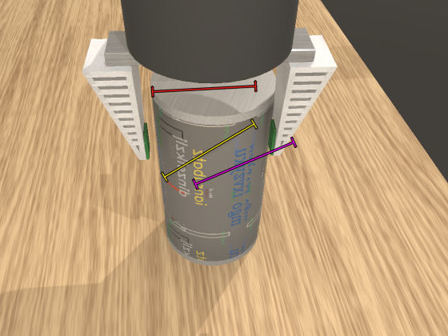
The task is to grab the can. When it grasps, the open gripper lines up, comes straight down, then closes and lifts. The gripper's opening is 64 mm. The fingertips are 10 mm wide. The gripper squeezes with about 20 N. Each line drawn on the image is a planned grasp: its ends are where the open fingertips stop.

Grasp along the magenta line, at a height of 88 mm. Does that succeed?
No.
